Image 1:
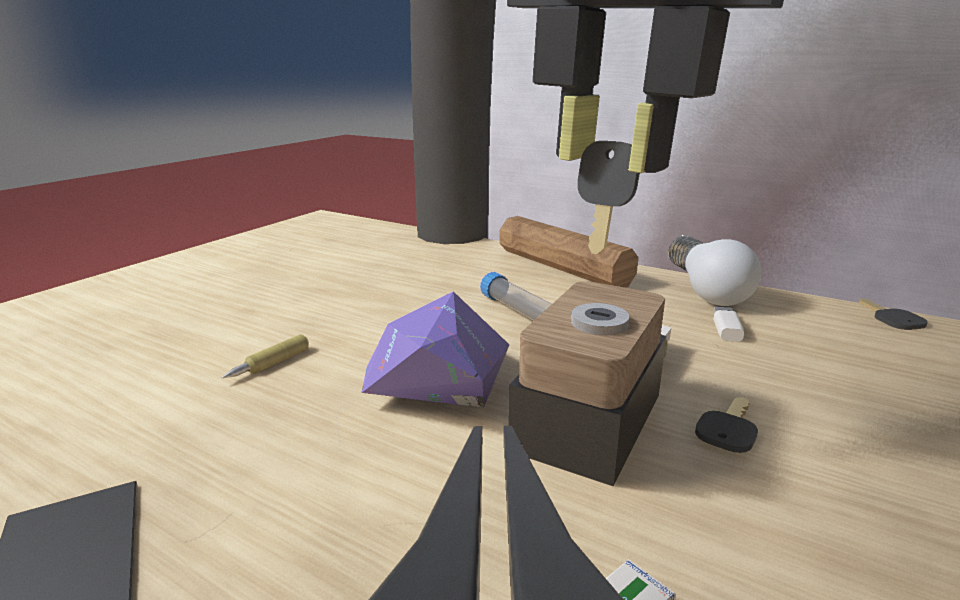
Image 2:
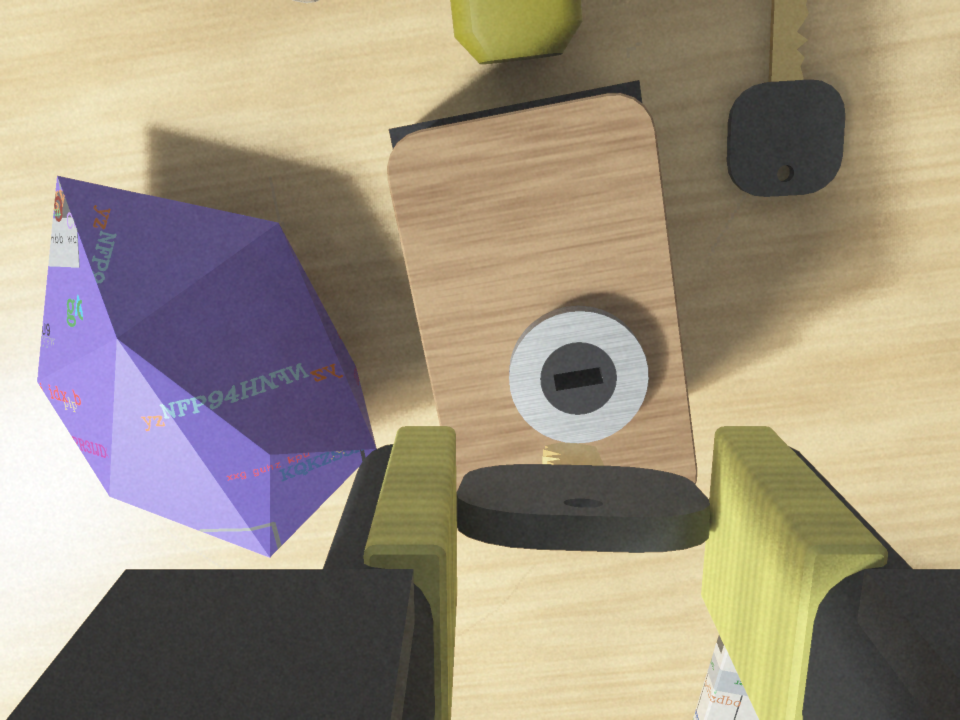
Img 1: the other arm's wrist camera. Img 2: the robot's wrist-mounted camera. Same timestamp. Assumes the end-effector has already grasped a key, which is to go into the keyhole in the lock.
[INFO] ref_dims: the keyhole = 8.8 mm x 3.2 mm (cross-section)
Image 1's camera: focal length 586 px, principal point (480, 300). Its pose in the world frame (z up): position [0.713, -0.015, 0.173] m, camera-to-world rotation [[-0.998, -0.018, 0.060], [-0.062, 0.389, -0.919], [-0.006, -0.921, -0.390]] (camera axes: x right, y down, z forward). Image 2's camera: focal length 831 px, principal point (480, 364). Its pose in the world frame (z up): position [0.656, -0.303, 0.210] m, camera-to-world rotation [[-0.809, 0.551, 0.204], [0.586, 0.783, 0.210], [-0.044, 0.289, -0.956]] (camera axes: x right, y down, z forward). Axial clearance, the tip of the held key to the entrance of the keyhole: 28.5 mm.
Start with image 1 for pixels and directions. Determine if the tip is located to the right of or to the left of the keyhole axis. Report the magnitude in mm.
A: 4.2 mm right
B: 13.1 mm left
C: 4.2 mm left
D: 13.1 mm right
C
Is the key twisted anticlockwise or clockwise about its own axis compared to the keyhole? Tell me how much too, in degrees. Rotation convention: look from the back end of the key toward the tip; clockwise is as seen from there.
clockwise, 11°
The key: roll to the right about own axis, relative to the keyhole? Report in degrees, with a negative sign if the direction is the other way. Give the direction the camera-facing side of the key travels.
-11
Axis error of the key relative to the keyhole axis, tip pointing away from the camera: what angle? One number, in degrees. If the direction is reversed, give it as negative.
-12
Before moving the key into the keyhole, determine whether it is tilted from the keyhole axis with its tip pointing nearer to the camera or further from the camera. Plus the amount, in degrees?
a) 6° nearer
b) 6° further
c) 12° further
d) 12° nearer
d
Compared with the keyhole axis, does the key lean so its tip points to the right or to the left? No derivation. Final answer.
left
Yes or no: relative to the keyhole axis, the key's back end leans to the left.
no
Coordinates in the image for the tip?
(595, 253)
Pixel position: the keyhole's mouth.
(600, 314)
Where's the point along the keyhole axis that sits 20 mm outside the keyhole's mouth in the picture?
(603, 272)
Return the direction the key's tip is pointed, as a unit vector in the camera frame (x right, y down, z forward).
[-0.12, 0.97, 0.20]
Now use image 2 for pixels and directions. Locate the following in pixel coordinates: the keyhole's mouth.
(578, 378)
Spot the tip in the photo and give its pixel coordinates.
(567, 450)
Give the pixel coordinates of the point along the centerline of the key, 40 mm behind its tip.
(581, 514)
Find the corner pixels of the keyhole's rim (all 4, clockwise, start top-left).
(553, 374), (601, 366), (603, 383), (556, 390)
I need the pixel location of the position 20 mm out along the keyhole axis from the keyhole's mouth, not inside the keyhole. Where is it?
(587, 417)
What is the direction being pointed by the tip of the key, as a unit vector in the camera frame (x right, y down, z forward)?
[0.07, -0.06, 1.00]
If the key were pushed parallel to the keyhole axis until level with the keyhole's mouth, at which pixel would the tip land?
(558, 390)
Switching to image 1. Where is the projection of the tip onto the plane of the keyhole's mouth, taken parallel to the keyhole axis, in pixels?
(590, 313)
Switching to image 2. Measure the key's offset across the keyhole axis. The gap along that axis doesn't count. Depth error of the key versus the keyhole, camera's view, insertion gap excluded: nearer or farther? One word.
farther
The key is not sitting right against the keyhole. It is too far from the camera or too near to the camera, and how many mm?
Too far from the camera, by 1.6 mm.
